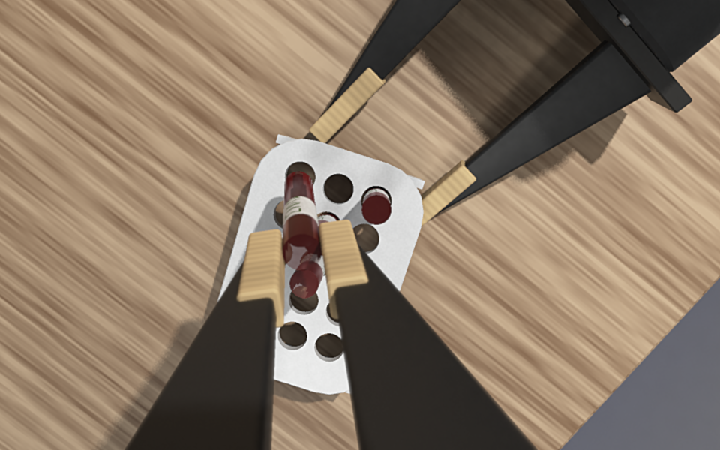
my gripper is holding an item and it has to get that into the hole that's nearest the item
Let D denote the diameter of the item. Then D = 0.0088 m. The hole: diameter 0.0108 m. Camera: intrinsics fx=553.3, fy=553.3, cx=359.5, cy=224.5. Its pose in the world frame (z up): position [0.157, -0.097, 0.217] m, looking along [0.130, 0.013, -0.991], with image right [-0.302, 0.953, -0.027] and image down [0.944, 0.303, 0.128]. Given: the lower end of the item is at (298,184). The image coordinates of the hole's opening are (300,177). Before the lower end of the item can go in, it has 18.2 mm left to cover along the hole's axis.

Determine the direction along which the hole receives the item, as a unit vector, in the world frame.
[0.00, 0.00, -1.00]
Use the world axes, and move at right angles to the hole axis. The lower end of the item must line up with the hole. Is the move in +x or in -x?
-x
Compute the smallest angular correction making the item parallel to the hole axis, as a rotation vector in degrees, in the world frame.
[12, -10, 0]
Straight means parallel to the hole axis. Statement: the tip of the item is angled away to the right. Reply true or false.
false
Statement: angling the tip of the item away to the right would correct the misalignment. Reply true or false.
true
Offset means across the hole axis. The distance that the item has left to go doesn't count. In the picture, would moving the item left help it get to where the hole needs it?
Yes
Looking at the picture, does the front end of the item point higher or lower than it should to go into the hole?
higher
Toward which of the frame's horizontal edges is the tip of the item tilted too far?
Toward the top edge
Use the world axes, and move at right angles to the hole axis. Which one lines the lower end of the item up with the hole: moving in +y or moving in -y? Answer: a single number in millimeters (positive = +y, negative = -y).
-2.3
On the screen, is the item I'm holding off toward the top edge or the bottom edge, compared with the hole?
bottom
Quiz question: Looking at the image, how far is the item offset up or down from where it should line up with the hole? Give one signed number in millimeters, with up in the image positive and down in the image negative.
-1.5 mm
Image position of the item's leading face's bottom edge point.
(298,196)
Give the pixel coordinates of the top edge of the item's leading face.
(298,171)
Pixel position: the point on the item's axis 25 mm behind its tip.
(299,209)
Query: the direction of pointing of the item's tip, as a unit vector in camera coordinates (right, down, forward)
[-0.12, -0.35, 0.93]
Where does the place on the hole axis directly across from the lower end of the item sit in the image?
(292,179)
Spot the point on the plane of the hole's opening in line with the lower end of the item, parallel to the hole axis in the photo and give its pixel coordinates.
(305,181)
